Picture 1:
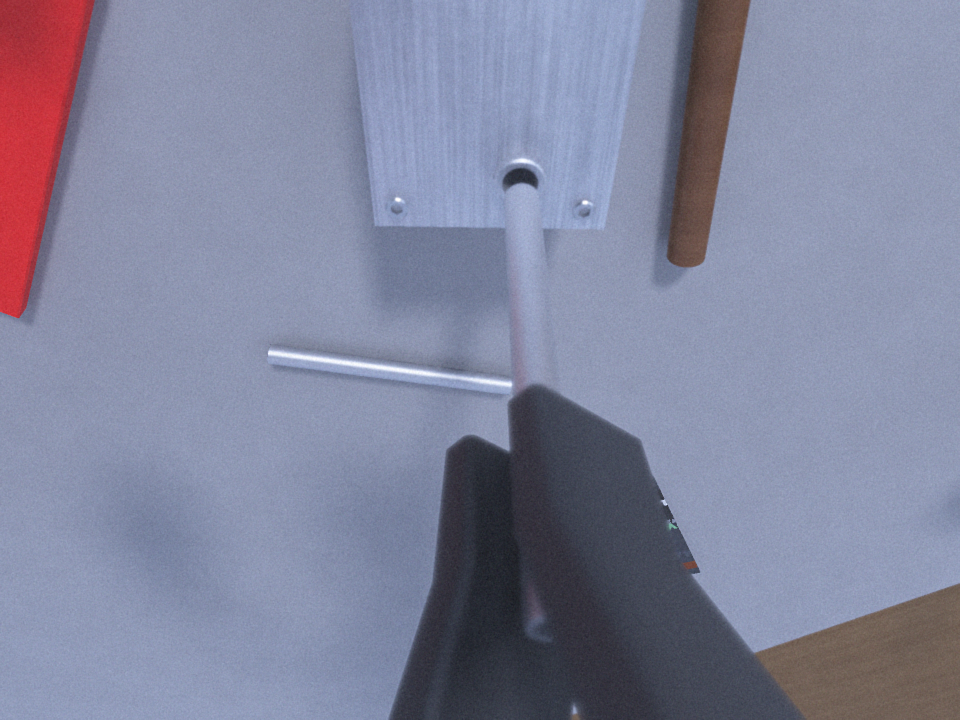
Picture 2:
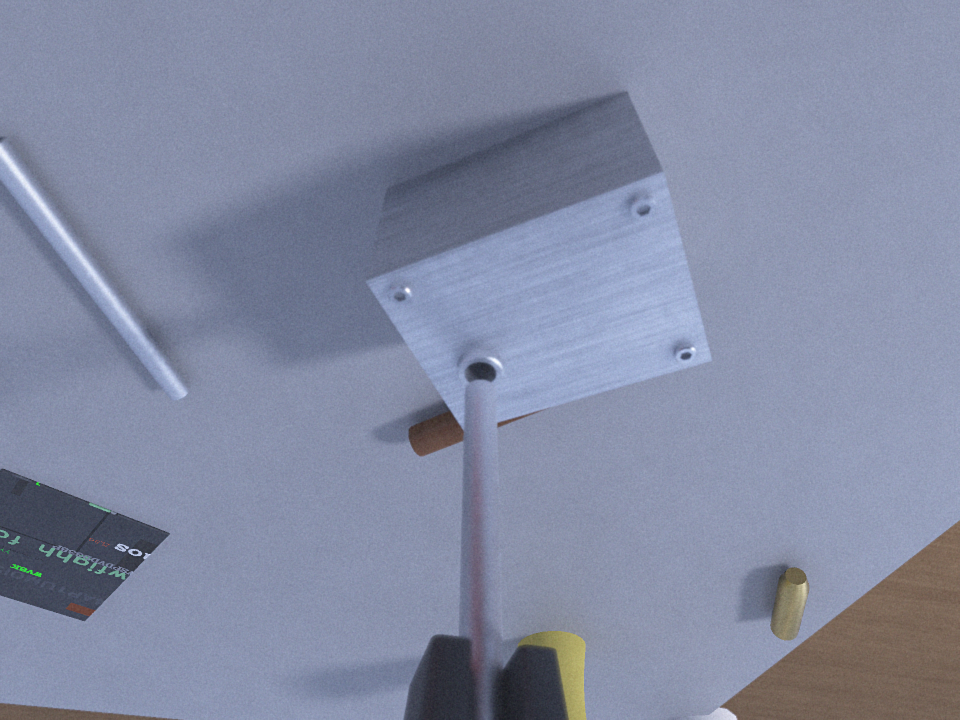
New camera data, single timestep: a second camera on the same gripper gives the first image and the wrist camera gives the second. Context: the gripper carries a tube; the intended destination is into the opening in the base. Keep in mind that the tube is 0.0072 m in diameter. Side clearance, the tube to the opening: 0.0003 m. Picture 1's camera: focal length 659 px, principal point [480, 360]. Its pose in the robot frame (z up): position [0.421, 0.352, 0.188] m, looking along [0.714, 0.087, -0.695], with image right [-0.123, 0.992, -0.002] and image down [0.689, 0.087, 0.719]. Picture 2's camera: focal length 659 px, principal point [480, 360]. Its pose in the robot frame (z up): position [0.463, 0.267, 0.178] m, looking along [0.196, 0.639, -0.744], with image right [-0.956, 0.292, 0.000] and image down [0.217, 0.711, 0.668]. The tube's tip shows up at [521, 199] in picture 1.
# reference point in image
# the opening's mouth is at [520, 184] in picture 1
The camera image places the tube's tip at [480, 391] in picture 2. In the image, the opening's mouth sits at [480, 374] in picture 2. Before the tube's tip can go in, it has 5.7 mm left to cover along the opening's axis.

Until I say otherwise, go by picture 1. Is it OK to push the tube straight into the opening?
Yes. It's lined up and straight, so guide it straight in.
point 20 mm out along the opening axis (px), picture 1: [524, 240]
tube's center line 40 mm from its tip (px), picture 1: [532, 333]
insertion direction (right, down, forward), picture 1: [0.00, -0.72, 0.69]
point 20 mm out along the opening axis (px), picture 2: [480, 437]
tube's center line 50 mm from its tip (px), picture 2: [480, 593]
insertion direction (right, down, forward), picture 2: [0.00, -0.67, 0.74]
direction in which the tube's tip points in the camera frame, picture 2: [0.00, -0.67, 0.74]
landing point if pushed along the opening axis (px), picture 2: [480, 374]
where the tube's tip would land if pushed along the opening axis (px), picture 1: [520, 184]
